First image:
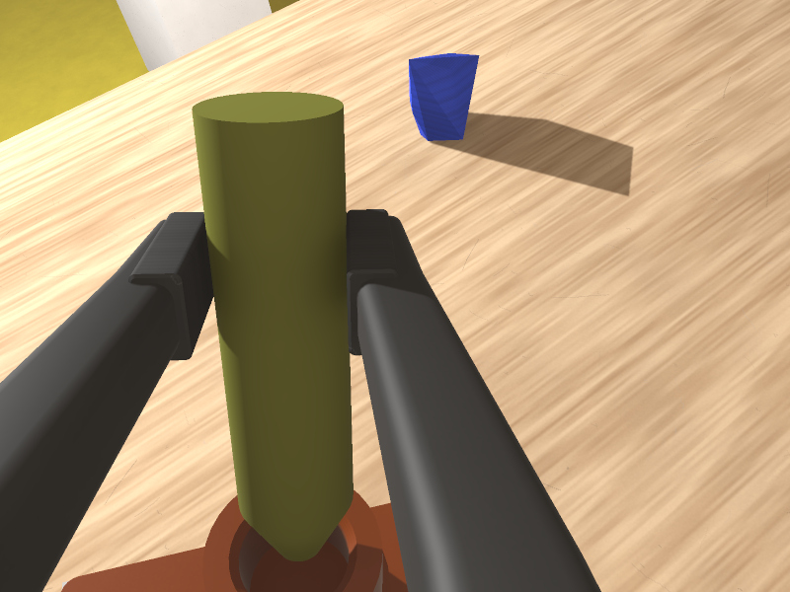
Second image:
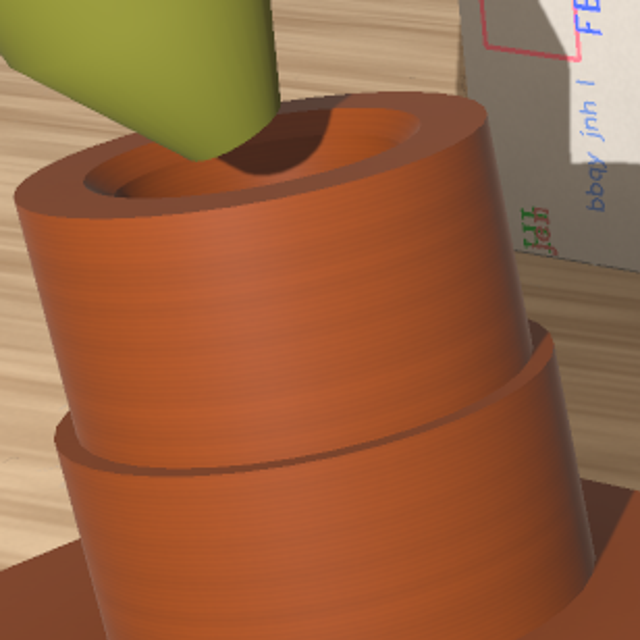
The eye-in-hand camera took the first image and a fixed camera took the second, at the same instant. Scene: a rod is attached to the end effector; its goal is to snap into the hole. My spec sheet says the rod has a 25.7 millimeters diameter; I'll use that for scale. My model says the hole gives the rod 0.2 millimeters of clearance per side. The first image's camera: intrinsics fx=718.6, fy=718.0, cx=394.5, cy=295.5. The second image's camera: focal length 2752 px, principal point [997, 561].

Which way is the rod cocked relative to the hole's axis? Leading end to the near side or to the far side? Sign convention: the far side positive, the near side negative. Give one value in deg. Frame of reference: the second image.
8
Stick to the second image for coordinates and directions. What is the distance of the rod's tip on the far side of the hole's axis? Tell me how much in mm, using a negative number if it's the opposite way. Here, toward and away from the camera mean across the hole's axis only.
1
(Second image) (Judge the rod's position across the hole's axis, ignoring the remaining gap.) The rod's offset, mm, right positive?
-1 mm
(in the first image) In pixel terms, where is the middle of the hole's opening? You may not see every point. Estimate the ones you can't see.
[293, 552]
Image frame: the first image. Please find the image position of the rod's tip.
[300, 545]
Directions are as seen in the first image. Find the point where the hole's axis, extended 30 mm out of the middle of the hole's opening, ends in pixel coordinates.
[279, 494]
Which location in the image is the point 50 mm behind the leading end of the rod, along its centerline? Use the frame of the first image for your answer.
[287, 364]
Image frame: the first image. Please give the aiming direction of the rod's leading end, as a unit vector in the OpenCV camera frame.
[-0.01, 0.90, 0.44]
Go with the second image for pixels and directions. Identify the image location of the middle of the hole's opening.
[253, 150]
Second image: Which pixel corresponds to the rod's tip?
[234, 128]
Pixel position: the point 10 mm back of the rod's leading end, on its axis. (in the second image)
[170, 36]
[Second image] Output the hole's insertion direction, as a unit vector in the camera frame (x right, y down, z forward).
[0.12, 0.92, 0.38]
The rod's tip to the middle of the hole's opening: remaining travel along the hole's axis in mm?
2 mm
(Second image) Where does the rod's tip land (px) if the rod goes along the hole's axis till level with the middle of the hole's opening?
[238, 150]
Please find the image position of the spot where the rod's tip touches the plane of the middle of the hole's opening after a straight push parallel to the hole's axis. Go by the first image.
[300, 548]
